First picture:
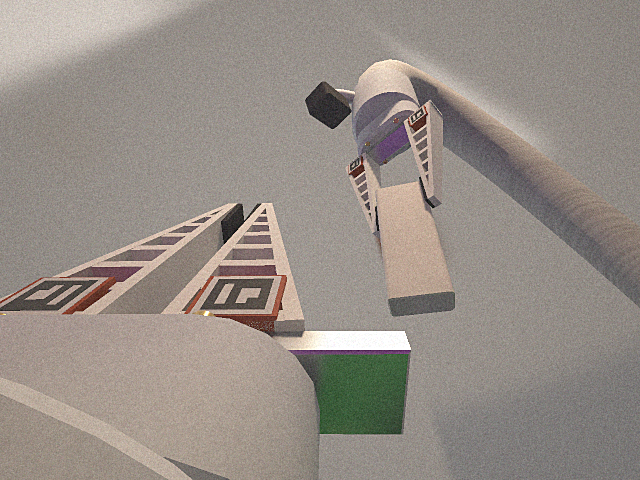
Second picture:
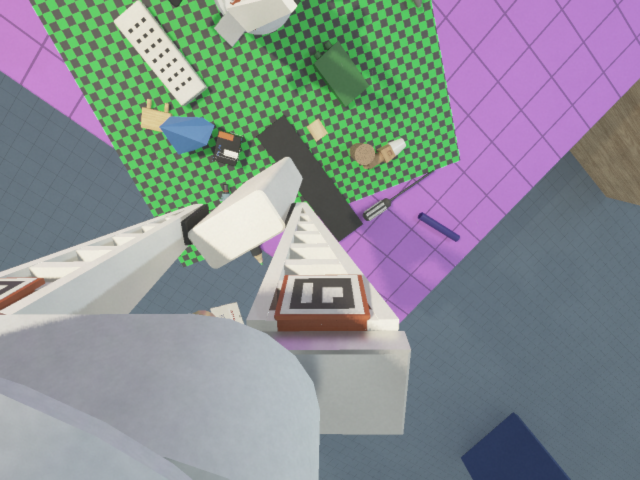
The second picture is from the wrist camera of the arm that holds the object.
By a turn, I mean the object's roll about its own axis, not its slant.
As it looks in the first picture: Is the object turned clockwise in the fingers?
yes
